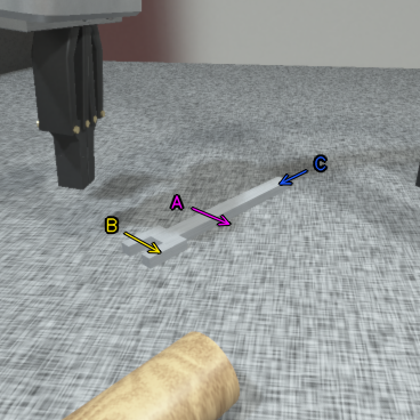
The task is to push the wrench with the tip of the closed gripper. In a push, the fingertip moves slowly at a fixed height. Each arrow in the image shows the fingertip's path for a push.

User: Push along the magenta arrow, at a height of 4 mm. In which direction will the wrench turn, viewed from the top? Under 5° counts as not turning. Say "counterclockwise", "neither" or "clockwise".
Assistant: counterclockwise
